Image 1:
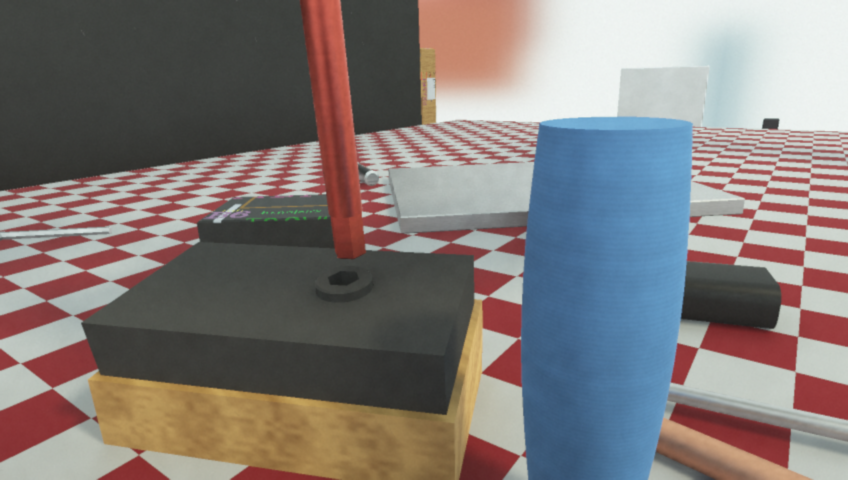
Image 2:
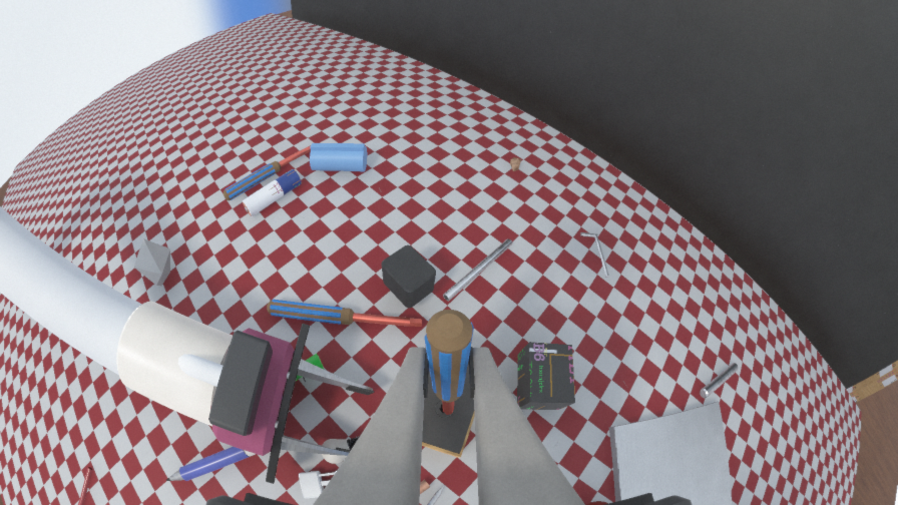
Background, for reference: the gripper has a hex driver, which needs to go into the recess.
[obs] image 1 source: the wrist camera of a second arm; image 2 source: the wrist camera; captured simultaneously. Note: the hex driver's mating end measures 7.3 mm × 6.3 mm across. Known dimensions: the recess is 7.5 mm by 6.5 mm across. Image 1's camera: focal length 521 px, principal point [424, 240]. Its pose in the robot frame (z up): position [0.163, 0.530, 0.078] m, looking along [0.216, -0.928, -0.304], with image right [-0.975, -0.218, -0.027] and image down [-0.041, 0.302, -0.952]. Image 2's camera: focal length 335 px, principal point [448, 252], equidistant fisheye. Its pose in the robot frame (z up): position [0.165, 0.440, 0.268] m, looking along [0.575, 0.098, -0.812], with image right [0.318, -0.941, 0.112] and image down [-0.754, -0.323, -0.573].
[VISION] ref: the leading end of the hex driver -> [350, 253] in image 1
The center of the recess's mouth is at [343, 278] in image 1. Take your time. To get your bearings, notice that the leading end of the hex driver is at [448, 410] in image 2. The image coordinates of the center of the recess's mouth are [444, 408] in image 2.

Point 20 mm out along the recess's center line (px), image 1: [332, 192]
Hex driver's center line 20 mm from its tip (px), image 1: [340, 167]
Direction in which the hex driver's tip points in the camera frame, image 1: [0.05, 0.91, 0.41]
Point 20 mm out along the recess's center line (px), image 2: [444, 402]
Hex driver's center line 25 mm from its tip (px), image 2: [448, 402]
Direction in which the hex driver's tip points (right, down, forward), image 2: [0.00, 0.61, 0.80]
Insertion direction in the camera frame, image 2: [0.00, 0.61, 0.80]
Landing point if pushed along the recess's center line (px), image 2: [448, 411]
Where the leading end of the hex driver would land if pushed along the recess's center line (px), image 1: [352, 272]
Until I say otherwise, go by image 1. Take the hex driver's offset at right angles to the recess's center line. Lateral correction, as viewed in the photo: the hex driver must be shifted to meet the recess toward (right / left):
Left
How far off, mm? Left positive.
-2.3 mm
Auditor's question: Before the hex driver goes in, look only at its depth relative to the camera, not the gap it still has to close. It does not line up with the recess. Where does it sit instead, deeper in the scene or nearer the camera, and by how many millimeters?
Deeper in the scene, 2.3 mm
